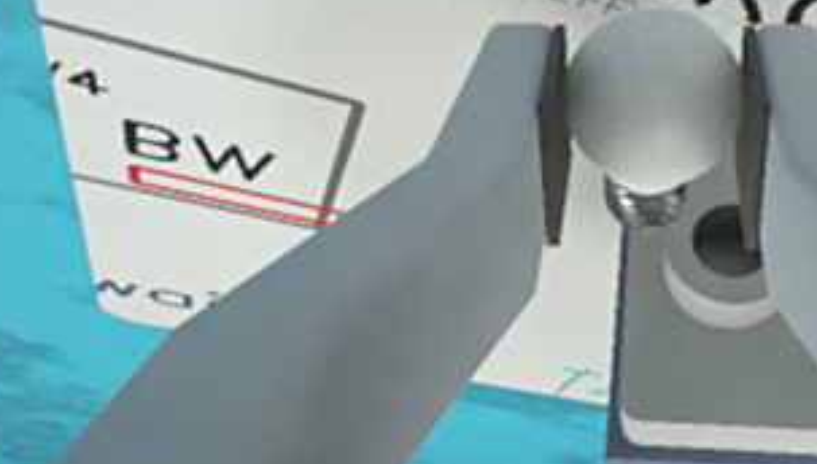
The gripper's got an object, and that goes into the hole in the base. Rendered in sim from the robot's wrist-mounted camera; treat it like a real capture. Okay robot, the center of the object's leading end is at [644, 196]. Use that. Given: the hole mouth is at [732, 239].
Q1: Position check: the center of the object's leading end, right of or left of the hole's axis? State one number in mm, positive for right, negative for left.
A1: -13.4

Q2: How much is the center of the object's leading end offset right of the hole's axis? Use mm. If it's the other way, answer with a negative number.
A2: -13.4

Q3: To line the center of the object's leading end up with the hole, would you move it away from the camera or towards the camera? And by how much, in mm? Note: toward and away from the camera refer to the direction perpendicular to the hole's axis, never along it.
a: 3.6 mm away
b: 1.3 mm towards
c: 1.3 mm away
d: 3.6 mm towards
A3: b

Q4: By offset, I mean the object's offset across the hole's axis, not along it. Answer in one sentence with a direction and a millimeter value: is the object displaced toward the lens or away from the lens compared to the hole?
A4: It is displaced 1.3 mm away from the lens.

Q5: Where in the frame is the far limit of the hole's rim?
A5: [733, 203]

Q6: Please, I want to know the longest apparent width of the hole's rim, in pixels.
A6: 82 px

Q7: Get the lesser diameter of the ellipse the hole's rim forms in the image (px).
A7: 73 px

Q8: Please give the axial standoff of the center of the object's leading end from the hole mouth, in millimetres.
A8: 9.8 mm

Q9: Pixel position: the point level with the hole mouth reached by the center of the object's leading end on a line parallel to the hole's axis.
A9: [645, 226]

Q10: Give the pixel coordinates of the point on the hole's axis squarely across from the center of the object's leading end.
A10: [737, 210]
